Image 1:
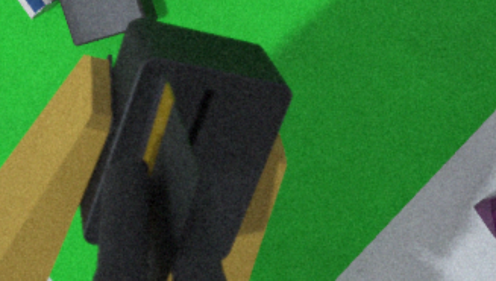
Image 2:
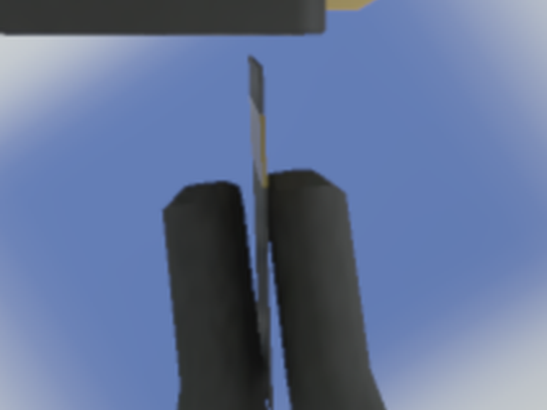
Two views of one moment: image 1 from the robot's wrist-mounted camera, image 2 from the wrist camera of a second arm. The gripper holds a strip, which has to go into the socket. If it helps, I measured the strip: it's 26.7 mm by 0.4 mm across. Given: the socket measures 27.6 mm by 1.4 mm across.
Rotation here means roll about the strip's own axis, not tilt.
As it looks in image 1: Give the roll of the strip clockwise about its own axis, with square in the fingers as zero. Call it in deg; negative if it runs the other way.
15
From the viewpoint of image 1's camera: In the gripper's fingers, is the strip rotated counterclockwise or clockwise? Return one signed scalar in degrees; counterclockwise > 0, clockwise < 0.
-15
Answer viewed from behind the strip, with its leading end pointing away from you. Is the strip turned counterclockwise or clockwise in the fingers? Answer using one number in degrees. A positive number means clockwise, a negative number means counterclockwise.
15
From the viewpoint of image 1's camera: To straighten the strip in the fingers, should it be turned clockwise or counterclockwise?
Counterclockwise
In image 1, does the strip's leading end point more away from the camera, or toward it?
Away
